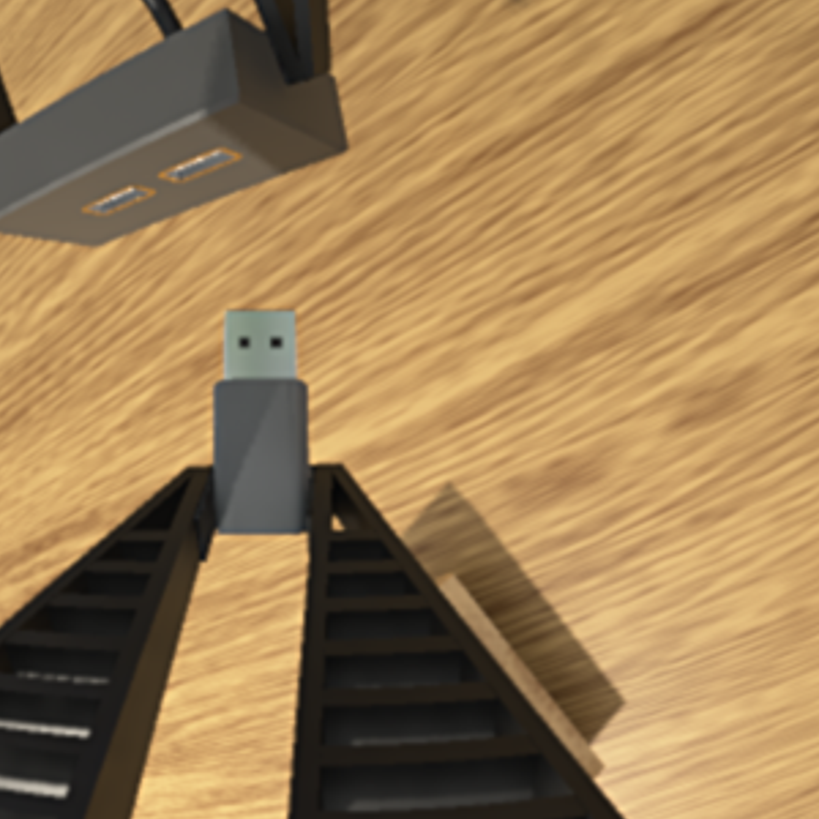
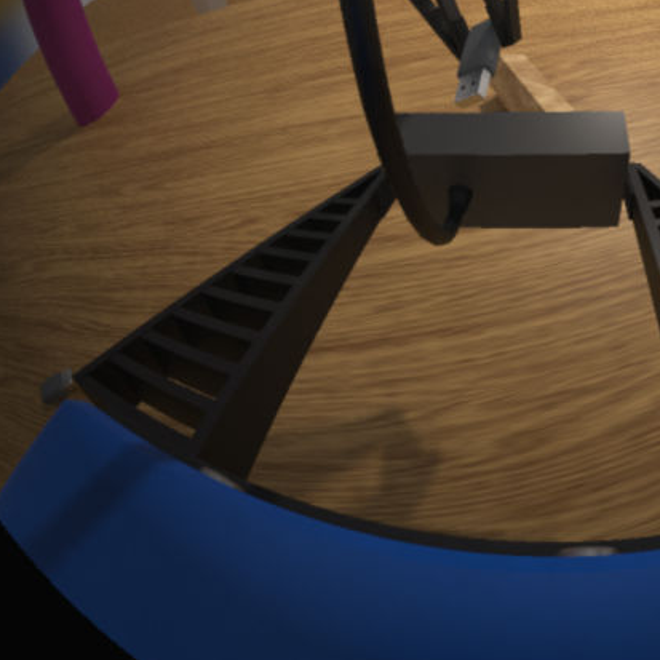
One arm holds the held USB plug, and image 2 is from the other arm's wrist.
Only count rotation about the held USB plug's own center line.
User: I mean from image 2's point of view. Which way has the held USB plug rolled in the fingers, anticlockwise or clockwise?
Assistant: anticlockwise
